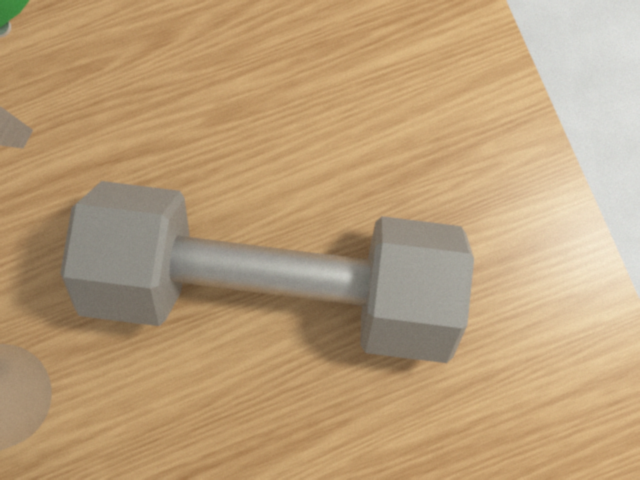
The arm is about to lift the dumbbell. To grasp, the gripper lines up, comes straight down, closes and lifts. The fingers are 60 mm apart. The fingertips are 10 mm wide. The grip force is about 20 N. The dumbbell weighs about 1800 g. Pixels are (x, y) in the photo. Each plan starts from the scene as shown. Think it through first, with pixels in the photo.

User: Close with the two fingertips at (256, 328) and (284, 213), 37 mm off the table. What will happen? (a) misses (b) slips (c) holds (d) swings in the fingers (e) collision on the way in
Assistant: Way in: clear.
The fingers overlap it by 6 mm from their tips.
They meet a corner or a slope.
That's too steep for friction to hold.
Answer: b

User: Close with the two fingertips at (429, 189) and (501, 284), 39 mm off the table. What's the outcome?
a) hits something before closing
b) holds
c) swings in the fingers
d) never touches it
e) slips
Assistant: Way in: clear.
The fingers overlap it by 10 mm from their tips.
They meet a corner or a slope.
That's too steep for friction to hold.
Answer: e
